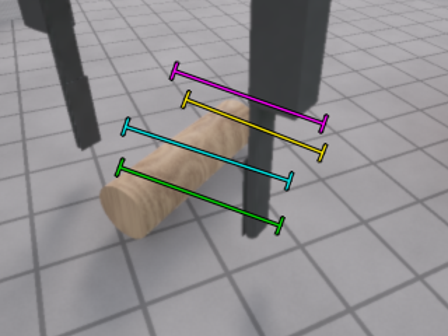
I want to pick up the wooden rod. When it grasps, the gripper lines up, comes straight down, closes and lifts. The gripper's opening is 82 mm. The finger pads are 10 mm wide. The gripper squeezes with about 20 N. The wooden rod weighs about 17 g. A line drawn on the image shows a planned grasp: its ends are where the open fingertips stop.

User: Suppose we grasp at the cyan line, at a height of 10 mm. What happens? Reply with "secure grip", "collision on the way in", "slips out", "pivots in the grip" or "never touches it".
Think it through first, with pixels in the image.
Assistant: Open fingertips: (125, 126) and (289, 181)
Way in: clear.
The fingers overlap it by 12 mm from their tips.
Width at the pads: 22 mm
Once gripped, the pads press on it head-on.
Weight: about 17 g
Center of mass: (188, 160), 9 mm horizontally from the middle of where it's gripped
The pads can hold that.
Answer: secure grip
